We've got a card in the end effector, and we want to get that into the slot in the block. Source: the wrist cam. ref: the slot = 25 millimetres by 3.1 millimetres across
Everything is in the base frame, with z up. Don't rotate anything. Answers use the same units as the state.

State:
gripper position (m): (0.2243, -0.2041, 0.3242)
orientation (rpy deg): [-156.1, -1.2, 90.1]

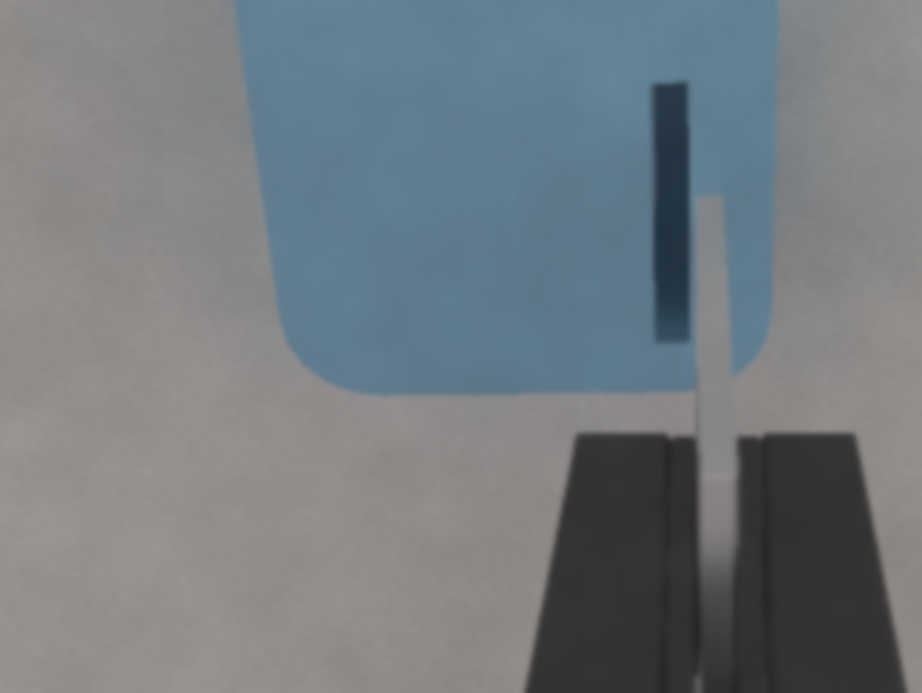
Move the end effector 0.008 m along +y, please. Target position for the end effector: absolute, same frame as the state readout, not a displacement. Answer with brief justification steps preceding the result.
Now at (0.2243, -0.2041, 0.3242)
Move by (0.0000, 0.0080, 0.0000)
x: 0.2243 + 0.0000 = 0.2243
y: -0.2041 + 0.0080 = -0.1961
z: 0.3242 + 0.0000 = 0.3242
Answer: (0.2243, -0.1961, 0.3242)

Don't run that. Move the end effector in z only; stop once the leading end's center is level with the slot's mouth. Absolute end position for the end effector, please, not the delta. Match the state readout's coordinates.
(0.2243, -0.2041, 0.3141)
